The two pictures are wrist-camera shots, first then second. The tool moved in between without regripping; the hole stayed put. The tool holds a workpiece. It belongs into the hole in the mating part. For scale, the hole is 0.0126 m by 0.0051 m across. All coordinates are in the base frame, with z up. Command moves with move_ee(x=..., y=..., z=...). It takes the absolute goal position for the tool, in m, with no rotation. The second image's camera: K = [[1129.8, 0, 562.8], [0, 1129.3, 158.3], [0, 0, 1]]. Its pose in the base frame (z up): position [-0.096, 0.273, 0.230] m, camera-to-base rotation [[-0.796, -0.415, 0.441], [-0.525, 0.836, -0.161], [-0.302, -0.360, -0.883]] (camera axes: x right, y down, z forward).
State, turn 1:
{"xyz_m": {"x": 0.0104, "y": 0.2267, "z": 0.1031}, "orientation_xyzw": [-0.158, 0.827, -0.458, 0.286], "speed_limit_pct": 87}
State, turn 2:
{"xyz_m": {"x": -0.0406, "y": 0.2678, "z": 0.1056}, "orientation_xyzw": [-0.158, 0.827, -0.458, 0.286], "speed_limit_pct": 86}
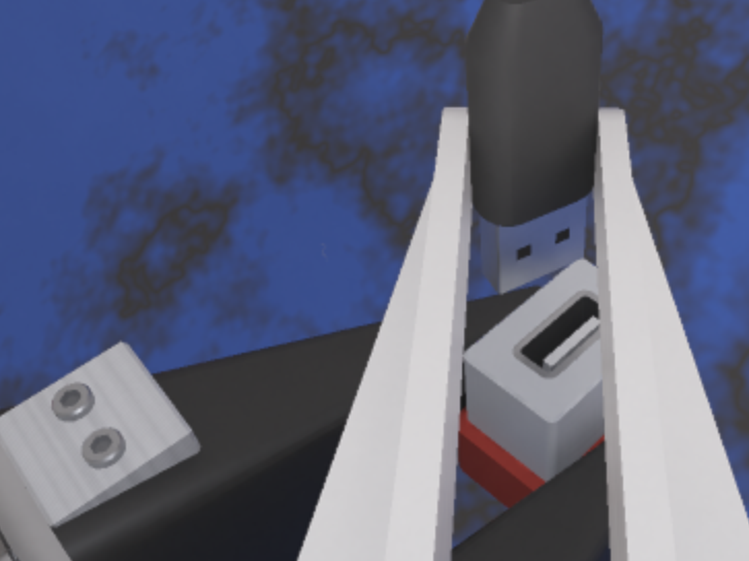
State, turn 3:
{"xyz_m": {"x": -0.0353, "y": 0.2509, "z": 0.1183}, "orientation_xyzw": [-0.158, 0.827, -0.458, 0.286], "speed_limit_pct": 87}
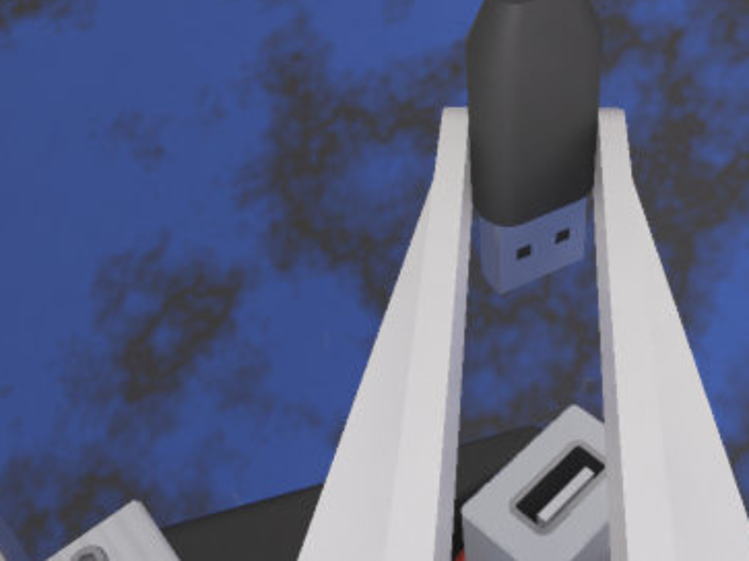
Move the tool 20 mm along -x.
move_ee(x=-0.0553, y=0.2509, z=0.1183)
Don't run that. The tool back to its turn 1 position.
move_ee(x=0.0104, y=0.2267, z=0.1031)
